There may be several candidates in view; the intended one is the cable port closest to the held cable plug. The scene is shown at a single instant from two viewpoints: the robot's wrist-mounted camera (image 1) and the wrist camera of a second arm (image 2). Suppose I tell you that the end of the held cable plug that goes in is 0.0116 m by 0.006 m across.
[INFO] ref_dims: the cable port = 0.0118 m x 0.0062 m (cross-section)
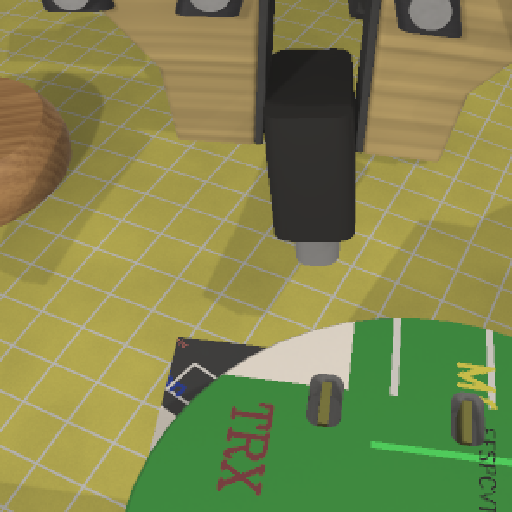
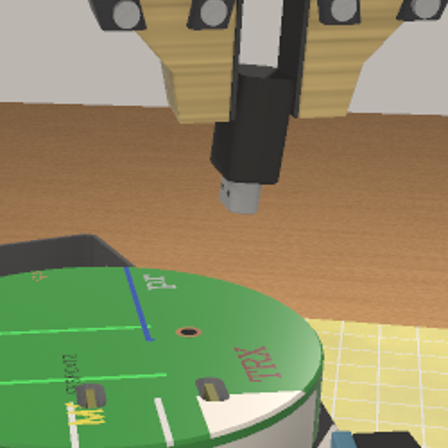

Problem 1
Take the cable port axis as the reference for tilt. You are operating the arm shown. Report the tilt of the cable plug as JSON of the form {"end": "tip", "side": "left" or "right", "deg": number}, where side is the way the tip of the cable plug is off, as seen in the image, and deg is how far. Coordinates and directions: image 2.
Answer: {"end": "tip", "side": "left", "deg": 6}
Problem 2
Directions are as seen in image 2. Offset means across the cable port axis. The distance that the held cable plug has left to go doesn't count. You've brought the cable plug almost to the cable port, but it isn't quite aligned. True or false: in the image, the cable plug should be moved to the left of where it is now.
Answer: True
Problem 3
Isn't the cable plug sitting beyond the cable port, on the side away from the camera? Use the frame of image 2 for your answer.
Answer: Yes
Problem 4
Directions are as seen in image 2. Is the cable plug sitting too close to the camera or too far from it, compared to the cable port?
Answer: Too far
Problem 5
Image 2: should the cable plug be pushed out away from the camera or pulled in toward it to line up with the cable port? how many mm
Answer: pulled in toward the camera, 2.4 mm
